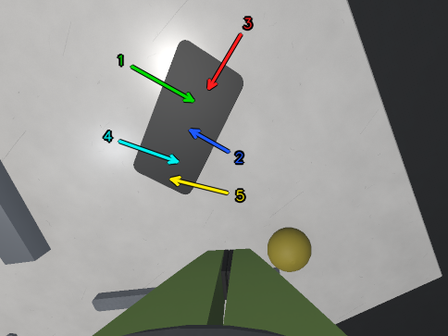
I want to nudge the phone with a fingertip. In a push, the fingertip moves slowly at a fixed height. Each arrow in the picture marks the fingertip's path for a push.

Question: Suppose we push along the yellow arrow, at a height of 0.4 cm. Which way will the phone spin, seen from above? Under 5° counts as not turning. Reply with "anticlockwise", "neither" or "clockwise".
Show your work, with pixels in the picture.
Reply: The push goes from (227, 192) to (171, 179).
In the picture, it goes mostly left.
The center of mass is at (186, 126).
The push's line passes below the center of mass.
Pushing left, below the center of mass, turns it clockwise.
Answer: clockwise
